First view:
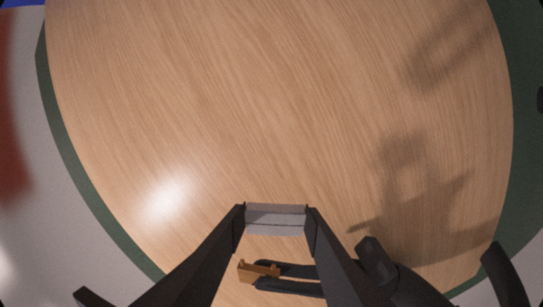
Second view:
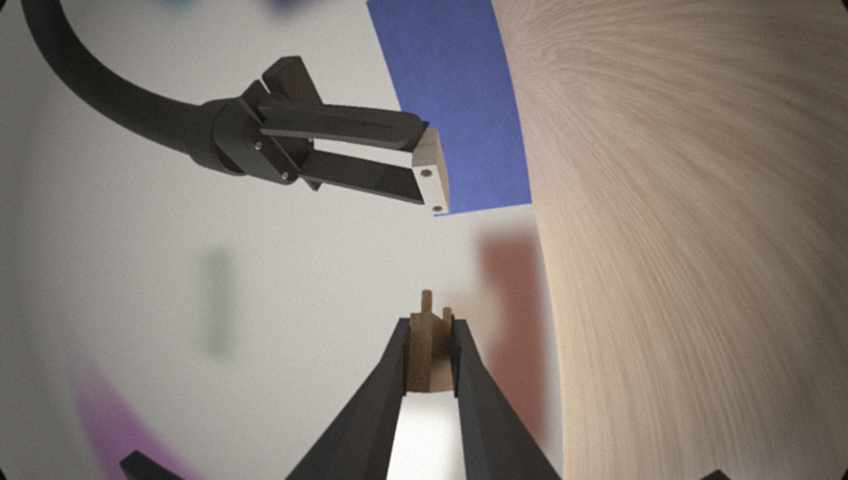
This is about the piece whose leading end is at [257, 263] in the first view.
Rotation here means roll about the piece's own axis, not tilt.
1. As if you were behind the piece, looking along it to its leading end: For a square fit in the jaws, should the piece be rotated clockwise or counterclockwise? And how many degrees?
Clockwise, 19 deg
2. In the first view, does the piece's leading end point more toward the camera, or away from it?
Toward
